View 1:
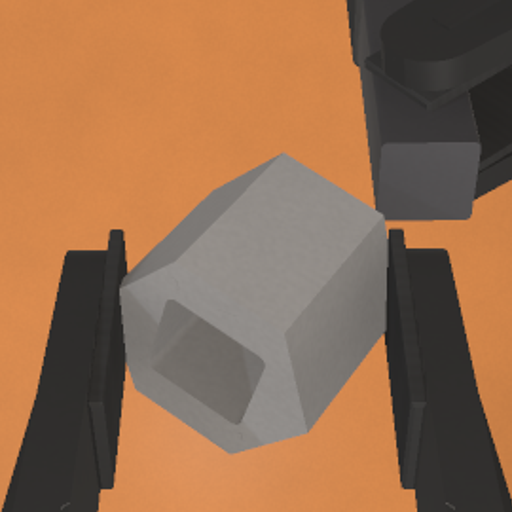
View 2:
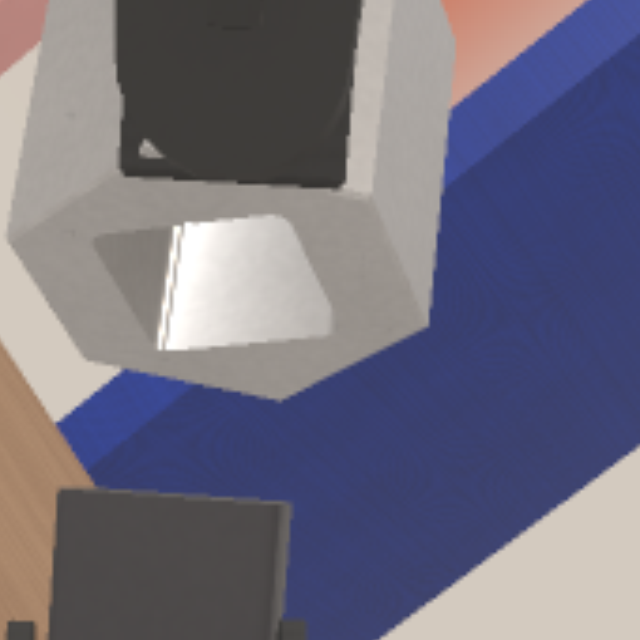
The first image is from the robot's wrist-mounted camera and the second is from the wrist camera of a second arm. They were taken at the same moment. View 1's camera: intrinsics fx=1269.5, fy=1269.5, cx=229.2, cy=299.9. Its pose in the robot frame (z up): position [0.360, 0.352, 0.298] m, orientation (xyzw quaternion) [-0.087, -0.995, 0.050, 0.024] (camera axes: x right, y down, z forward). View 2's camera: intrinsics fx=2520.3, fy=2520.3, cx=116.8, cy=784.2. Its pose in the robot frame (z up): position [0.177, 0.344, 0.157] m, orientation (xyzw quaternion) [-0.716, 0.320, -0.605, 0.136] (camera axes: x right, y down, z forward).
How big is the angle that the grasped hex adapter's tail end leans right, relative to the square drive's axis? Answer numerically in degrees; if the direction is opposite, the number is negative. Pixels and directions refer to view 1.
-30

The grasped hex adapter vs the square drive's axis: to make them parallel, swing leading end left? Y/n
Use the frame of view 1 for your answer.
yes

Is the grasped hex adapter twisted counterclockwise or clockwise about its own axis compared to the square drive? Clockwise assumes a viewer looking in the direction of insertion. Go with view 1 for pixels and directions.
clockwise
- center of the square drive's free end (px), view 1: [427, 182]
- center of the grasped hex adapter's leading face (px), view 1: [305, 248]
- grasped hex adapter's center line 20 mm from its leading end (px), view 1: [219, 345]
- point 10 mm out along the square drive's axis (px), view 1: [435, 231]
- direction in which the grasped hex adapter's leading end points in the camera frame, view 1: [0.52, -0.58, 0.63]
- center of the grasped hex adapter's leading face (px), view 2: [218, 286]
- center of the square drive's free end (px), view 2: [178, 495]
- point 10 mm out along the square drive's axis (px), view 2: [191, 322]
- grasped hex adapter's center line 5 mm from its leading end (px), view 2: [227, 221]
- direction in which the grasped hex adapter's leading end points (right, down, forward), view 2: [-0.13, 0.91, -0.39]
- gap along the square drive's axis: 13 mm
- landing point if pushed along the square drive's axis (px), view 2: [202, 493]
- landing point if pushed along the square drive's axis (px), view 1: [302, 183]

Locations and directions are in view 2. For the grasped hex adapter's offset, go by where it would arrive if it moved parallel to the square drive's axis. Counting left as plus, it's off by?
-1 mm

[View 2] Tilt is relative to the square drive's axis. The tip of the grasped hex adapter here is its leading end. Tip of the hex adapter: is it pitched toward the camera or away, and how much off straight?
Toward, 31°

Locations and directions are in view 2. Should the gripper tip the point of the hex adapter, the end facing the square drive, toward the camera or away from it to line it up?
Away from it
